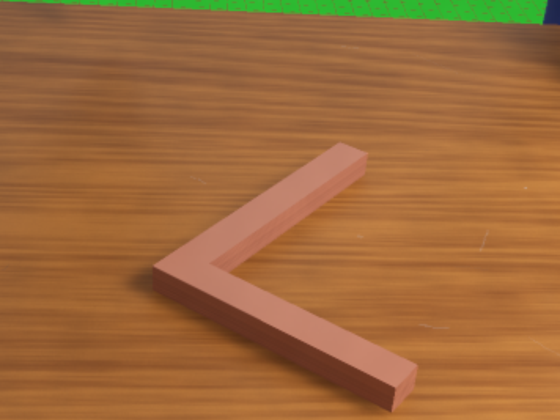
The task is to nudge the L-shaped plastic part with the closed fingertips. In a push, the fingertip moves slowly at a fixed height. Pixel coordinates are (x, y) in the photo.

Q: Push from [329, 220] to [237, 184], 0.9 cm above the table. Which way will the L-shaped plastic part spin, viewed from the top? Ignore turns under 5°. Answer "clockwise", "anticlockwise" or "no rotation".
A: anticlockwise
